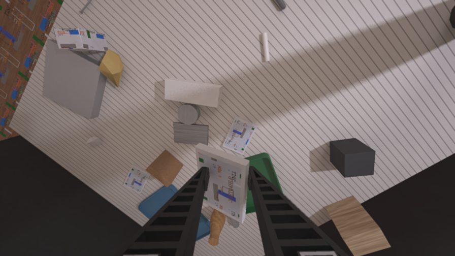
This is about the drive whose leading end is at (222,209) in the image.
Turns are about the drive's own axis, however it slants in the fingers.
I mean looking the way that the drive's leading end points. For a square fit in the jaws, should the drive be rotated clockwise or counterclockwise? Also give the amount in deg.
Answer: 30.8° counterclockwise
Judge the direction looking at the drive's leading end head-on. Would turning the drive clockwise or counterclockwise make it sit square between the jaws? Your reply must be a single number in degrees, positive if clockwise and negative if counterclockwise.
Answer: 30.8
